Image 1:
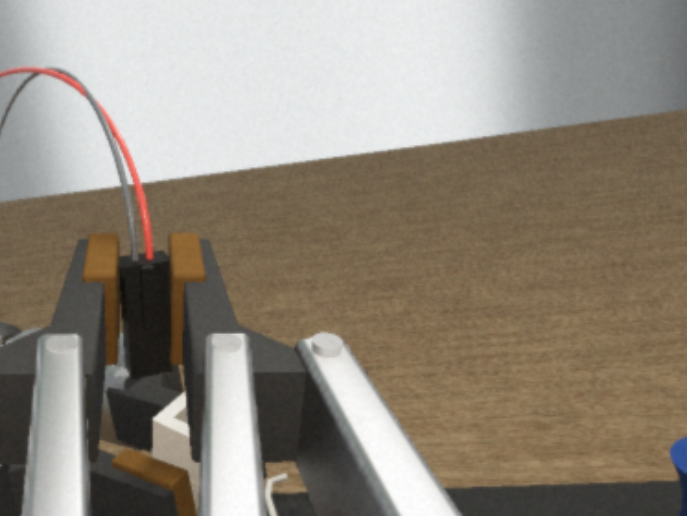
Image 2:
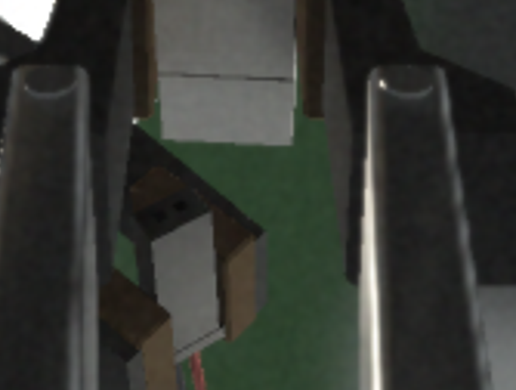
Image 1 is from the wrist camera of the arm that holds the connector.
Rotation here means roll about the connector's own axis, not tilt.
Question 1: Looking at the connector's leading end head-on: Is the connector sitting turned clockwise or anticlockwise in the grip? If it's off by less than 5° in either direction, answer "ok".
Clockwise
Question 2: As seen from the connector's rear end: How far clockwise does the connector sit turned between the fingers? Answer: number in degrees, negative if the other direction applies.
-15
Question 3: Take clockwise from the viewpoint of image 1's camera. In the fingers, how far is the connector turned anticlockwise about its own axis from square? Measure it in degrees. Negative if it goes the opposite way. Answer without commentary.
+15
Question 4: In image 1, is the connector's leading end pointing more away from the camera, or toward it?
Away
